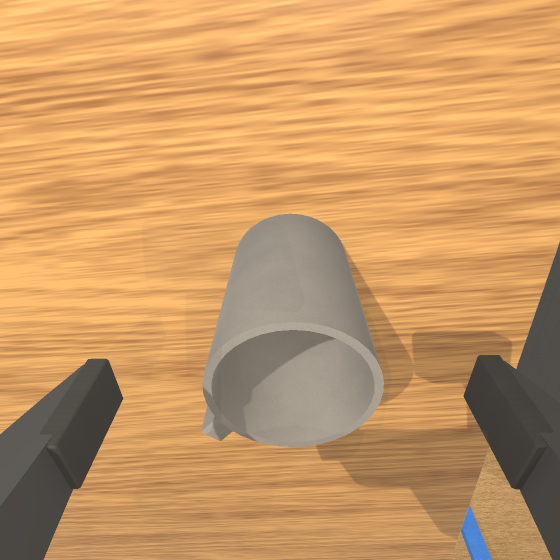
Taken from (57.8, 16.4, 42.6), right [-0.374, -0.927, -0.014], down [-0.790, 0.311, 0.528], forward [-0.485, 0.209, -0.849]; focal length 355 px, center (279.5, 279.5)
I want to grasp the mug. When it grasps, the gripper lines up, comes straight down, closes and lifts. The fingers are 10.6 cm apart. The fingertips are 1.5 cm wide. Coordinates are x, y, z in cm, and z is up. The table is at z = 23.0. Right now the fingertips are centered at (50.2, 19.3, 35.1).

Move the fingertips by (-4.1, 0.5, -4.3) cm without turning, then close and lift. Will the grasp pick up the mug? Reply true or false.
true

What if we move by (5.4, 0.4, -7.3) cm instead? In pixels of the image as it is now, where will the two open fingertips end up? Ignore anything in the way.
(102, 158) and (364, 151)
